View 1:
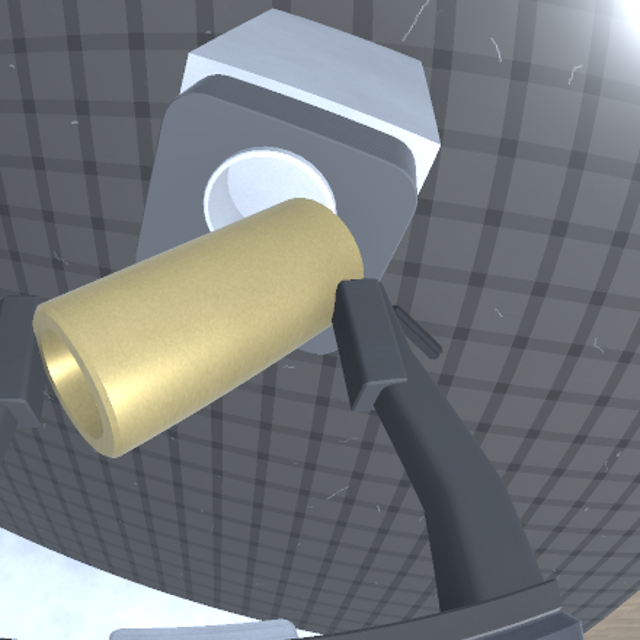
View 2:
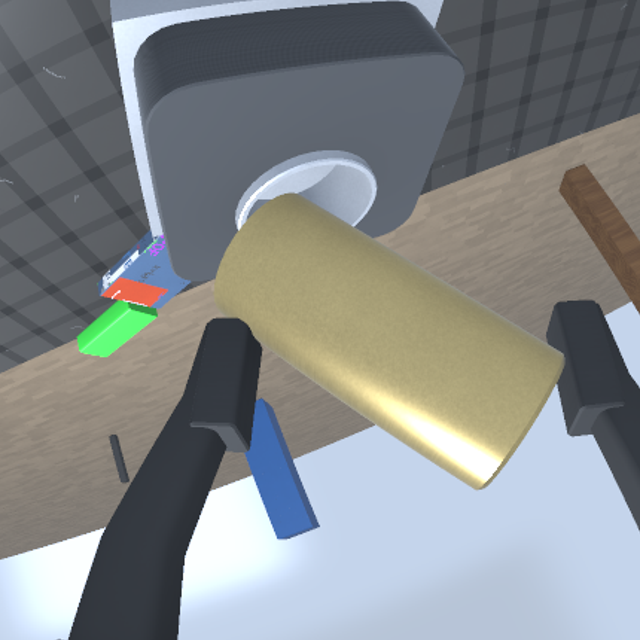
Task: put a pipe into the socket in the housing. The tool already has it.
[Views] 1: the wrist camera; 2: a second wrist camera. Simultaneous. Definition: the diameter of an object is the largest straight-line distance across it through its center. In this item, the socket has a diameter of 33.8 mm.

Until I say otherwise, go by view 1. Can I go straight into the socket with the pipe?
No. Tilt the pipe's rear end 30° right and 8° to the near side, pivoting on its leading end. Shift the pipe 15 mm left and 1 mm to the near side. Then push it straight in.
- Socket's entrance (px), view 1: (267, 215)
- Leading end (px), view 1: (311, 260)
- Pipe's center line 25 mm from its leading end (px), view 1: (240, 298)
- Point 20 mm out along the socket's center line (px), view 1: (248, 252)
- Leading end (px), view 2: (264, 256)
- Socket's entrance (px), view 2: (310, 211)
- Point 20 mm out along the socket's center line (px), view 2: (338, 277)
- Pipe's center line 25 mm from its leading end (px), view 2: (350, 314)
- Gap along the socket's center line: 10 mm
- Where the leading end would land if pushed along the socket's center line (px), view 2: (251, 221)
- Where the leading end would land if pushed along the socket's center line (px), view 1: (317, 239)
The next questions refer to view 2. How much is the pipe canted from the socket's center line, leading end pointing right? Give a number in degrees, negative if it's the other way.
-31
